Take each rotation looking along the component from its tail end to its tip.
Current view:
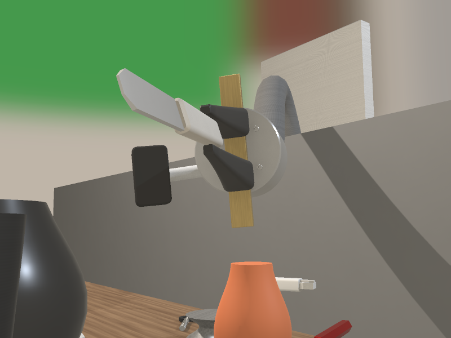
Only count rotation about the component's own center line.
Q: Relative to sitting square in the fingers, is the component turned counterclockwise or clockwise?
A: Clockwise
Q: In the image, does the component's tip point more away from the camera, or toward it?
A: Toward
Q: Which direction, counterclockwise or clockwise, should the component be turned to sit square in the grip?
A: Counterclockwise
